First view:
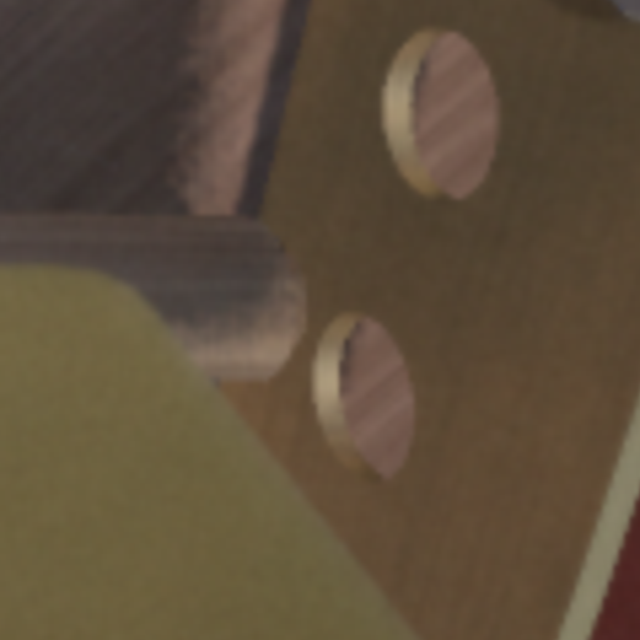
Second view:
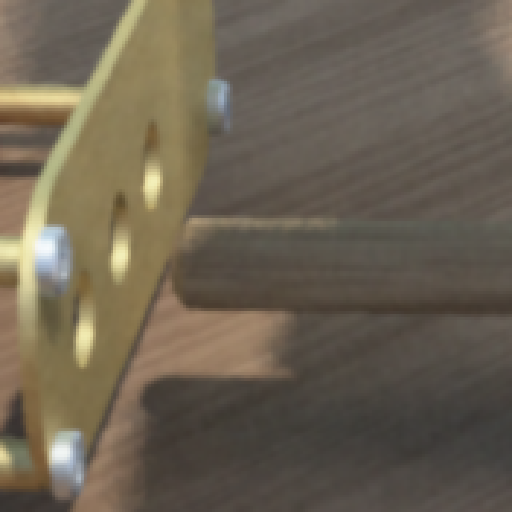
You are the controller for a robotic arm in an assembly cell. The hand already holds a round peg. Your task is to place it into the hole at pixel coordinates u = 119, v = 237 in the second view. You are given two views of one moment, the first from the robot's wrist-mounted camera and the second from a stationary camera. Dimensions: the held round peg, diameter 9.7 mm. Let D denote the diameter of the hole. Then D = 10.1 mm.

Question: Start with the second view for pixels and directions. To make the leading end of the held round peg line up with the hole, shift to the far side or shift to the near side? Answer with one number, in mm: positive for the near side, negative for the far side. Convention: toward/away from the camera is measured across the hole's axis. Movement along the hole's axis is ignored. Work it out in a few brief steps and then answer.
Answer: The second view: tip at (175, 263), hole at (119, 237)
The first view: tip at (275, 297), hole at (361, 396)
Let g be the gap along the axis, d the offset away from the second view's camera, and s the offset downward in the second view
s ≈ 2.7 mm
In the second view it looks 6.0 mm out along the axis: 0.98 g + 0.2 d = 6.0
In the first view it looks -5.7 mm across the axis (down is positive): 0.51 d - 0.86 s = -5.7
Solving: g = 7.5 mm, d = -6.6 mm
Answer: -6.6

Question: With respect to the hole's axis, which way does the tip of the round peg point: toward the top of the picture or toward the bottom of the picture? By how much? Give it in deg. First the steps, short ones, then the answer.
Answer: Tip at (175, 263)
30 mm back along its center line: (458, 268)
If it were straight, that would be at (458, 268)
The difference has a component of 0.0 px toward the top of the picture
At about 9.61 px/mm, that's 0.0 / 9.61 = 0.0 mm
Its rear end leans asin(0.0 / 30) = 0° that way
Answer: 0°
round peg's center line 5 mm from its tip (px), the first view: (195, 296)
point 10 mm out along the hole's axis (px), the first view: (206, 395)
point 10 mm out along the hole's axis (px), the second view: (211, 239)
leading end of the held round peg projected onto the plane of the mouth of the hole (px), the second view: (106, 262)
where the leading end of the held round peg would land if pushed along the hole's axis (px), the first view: (393, 298)
